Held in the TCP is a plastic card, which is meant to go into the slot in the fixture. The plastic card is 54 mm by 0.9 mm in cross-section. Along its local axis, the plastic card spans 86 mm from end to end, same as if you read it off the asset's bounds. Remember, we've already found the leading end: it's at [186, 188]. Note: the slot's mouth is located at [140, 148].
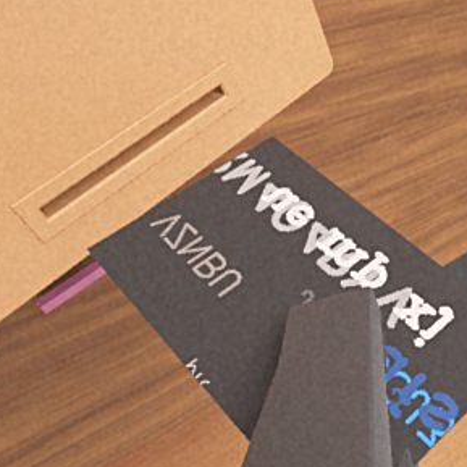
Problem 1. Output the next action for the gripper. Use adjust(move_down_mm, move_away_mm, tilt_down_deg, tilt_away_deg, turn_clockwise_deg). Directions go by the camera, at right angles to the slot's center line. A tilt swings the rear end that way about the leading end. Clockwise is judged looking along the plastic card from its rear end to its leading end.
adjust(-4.0, -6.9, -12, -13, -4)
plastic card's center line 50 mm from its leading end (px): [318, 312]
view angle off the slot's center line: 27 deg
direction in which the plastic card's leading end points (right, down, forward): [-0.69, -0.57, 0.45]
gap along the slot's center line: 16 mm
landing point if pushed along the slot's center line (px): [155, 173]
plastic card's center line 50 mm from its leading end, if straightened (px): [314, 256]
